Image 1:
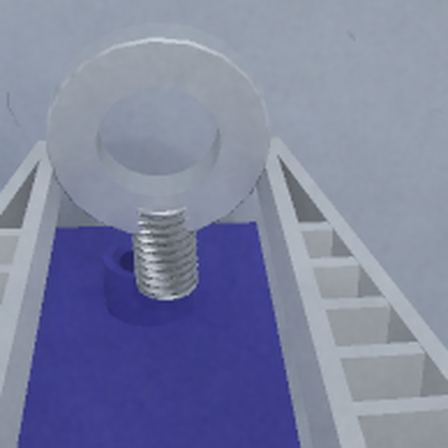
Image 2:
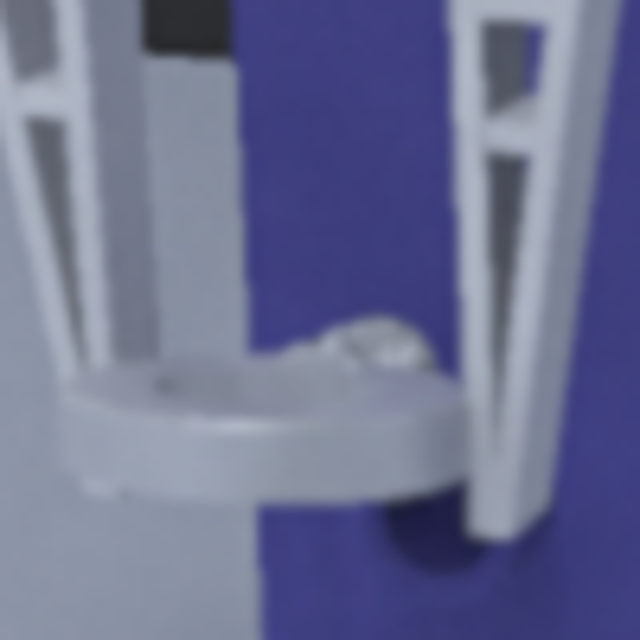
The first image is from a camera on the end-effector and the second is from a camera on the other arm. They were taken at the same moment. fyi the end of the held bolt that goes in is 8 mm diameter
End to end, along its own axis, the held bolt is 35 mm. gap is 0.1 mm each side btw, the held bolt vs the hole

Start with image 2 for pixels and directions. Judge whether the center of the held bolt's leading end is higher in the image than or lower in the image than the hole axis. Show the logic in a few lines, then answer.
Tip at x=386, y=374, hole at x=433, y=523
Gap along the axis ≈ 2.1 mm
Pushed straight in, it lands at x=397, y=367
Its miss has a component of 154.2 px up in the image
Scale that way ≈ 14.02 px/mm
Offset = 154.2 / 14.02 = 11.0 mm
Final answer: higher

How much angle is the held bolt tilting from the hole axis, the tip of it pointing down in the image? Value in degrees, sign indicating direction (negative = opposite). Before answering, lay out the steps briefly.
Tip at x=386, y=374
30 mm back along its center line: x=215, y=447
If it were straight, that would be at x=205, y=487
The difference has a component of 41.3 px up in the image
At about 15.9 px/mm, that's 41.3 / 15.9 = 2.6 mm
Its back end leans asin(2.6 / 30) = 5° that way, so its tip points down in the image
Final answer: 5

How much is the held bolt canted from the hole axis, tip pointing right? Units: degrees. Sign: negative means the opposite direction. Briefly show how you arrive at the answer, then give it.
Tip at x=386, y=374
30 mm back along its center line: x=215, y=447
If it were straight, that would be at x=205, y=487
The difference has a component of 12.2 px right
At about 14.97 px/mm, that's 12.2 / 14.97 = 0.8 mm
Its back end leans asin(0.8 / 30) = 2° that way, so its tip points left
Final answer: -2
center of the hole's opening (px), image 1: x=148, y=255
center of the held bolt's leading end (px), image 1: x=167, y=283
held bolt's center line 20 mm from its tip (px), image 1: x=159, y=146
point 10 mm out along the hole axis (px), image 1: x=146, y=190
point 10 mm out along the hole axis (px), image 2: x=380, y=562
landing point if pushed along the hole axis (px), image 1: x=167, y=297
